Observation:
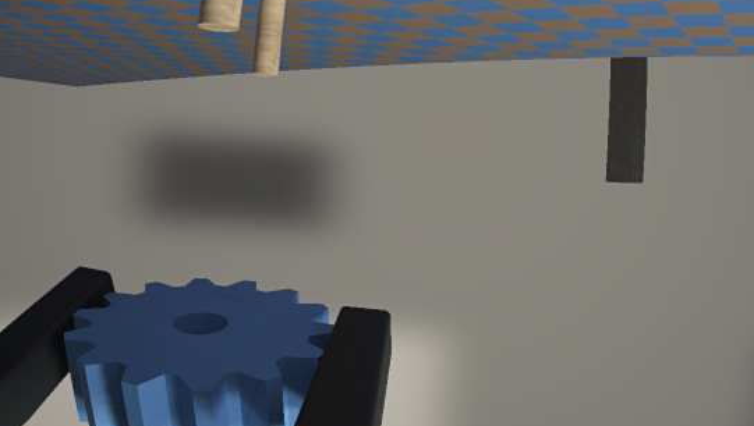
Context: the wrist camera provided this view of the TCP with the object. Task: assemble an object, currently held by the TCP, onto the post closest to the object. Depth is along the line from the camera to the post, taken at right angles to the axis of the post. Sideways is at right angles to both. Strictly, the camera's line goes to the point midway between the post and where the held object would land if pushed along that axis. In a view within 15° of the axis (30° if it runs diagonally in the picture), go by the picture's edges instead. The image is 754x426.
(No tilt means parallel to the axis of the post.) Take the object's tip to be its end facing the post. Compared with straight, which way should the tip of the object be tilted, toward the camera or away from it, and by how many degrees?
Away from the camera, 7°
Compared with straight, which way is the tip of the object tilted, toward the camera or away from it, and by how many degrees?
Toward the camera, 7°
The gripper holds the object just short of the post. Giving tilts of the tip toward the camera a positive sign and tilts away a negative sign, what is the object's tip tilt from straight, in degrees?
+7°
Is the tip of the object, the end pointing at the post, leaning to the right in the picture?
No
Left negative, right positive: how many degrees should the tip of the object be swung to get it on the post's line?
3°
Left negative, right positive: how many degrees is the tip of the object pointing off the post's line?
-3°
